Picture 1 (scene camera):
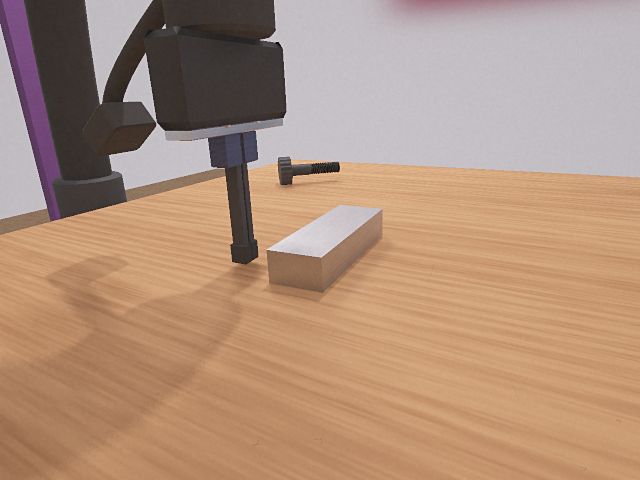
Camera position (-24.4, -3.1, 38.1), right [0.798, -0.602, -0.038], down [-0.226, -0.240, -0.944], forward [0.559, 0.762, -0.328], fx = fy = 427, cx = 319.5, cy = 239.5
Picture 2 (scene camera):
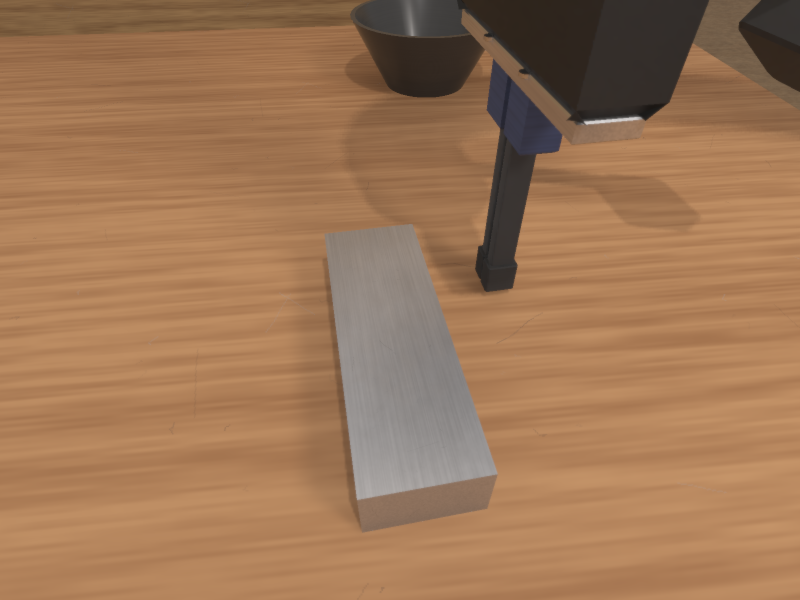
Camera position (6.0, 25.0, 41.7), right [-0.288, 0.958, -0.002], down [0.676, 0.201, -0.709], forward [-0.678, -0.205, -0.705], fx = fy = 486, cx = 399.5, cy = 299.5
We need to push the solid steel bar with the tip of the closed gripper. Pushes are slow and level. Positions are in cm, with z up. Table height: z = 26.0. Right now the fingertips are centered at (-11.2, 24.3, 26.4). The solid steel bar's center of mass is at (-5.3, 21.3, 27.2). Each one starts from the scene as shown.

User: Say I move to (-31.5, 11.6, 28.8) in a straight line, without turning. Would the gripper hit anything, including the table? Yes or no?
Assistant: Yes

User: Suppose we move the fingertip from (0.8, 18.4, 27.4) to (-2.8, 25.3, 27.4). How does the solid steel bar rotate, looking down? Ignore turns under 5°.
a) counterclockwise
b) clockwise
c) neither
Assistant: a

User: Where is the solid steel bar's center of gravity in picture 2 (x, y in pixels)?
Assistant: (392, 348)
